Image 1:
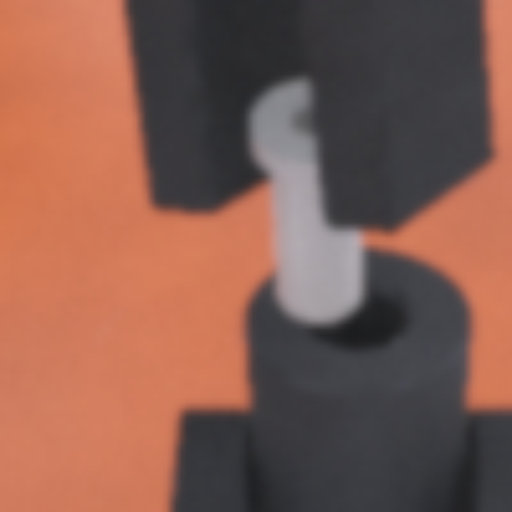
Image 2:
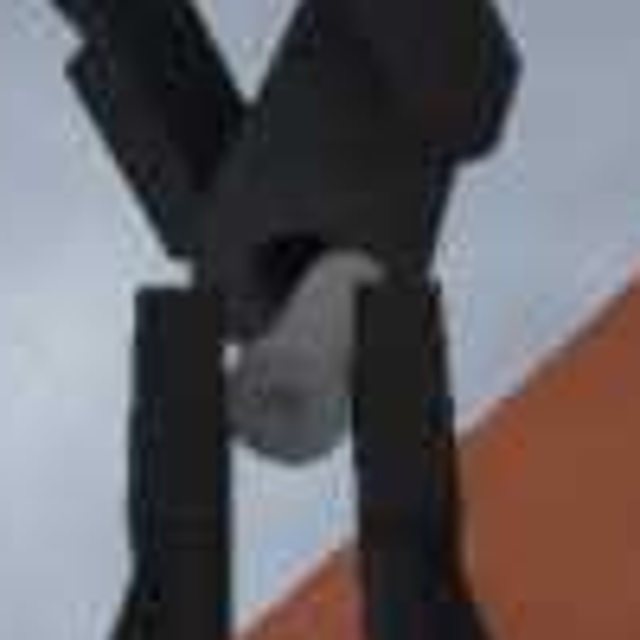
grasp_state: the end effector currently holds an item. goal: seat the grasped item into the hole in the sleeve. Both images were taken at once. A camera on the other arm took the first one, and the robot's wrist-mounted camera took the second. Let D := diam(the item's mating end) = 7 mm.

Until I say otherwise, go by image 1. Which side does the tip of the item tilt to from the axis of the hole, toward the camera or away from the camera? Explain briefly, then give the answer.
Tip at [319, 290]
10 mm back along its center line: [316, 204]
If it were straight, that would be at [317, 192]
The difference has a component of 10.9 px toward the camera
At about 7.49 px/mm, that's 10.9 / 7.49 = 1.5 mm
Its rear end leans asin(1.5 / 10) = 9° that way, so its tip points away from the camera
So: Away
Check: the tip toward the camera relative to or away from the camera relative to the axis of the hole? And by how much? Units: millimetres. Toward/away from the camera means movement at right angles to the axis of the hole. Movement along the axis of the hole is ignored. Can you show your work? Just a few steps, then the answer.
Image 1: tip at [319, 290], hole at [358, 313]
Image 2: tip at [348, 293], hole at [303, 279]
Let g be the gap along the axis, d the offset away from image 1's camera, and s the offset to the right in image 1
s ≈ -3.2 mm
In image 1 it looks 1.9 mm out along the axis: 0.76 g + 0.64 d + 0.01 s = 1.9
In image 2 it looks 3.7 mm across the axis (right is positive): 0.71 d - 0.71 s = 3.7
Solving: g = 0.8 mm, d = 2.0 mm
So: 2.0 mm away
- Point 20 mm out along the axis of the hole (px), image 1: [358, 108]
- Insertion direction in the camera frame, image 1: [0.00, 0.75, 0.67]
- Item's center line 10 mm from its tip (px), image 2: [316, 351]
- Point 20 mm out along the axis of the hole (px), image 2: [248, 433]
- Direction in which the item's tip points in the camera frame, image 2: [0.25, -0.38, 0.89]
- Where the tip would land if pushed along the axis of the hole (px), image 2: [350, 287]
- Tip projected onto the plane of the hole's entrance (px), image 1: [319, 298]
